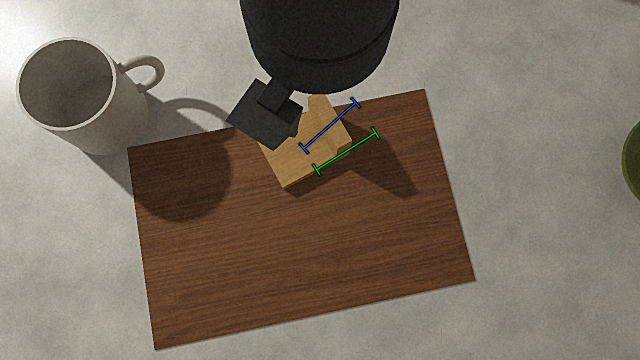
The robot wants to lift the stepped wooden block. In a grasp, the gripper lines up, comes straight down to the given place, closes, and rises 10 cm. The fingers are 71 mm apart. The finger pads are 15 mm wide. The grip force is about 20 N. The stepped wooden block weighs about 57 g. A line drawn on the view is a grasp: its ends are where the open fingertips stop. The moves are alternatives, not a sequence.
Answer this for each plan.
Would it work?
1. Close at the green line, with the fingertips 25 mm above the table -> Yes
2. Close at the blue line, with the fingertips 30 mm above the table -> Yes
